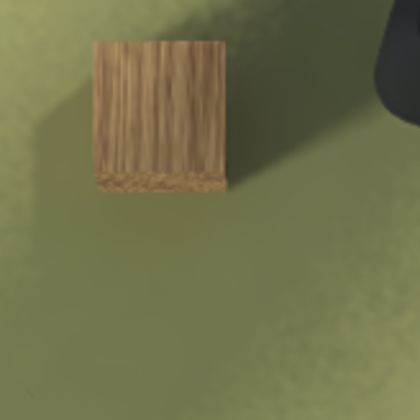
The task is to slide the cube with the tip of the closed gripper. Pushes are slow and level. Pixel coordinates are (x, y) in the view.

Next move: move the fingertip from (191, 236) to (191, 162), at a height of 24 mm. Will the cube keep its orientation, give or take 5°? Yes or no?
No

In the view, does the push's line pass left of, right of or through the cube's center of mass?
Right of it

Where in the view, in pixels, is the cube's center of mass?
(161, 118)
